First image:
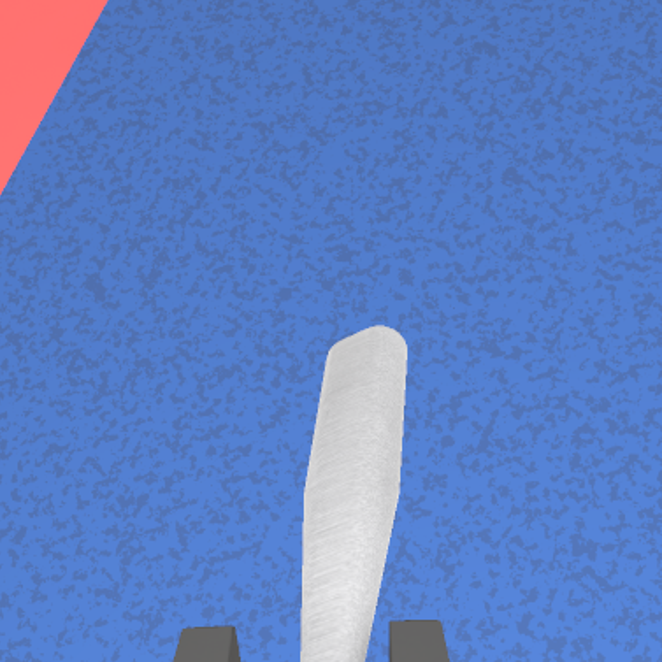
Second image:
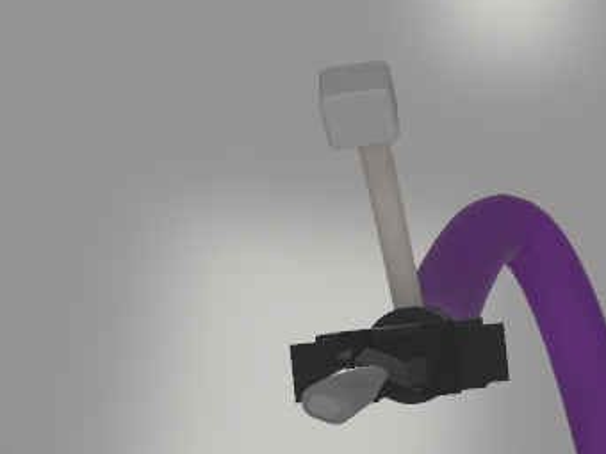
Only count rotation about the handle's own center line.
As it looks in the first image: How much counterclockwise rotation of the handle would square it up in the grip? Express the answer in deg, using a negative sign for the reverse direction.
-26

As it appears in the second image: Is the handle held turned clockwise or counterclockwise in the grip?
Clockwise

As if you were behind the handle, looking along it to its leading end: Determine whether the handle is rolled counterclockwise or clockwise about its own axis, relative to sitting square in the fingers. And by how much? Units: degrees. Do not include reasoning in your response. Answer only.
Counterclockwise, 26 degrees
